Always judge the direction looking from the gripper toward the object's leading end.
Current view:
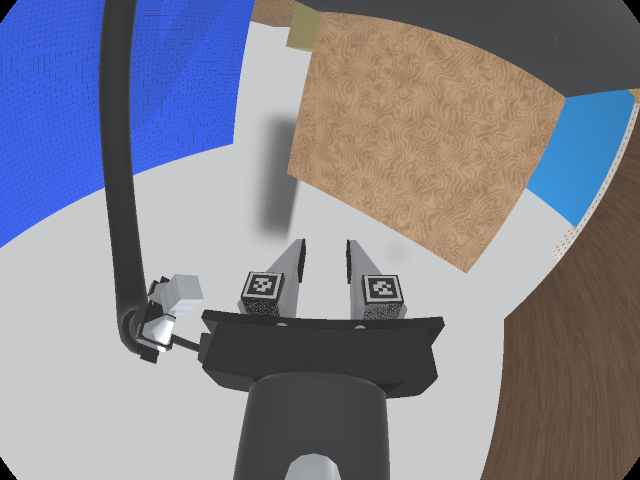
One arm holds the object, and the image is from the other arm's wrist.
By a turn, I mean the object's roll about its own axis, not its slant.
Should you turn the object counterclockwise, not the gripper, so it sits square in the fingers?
yes
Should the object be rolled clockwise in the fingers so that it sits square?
no
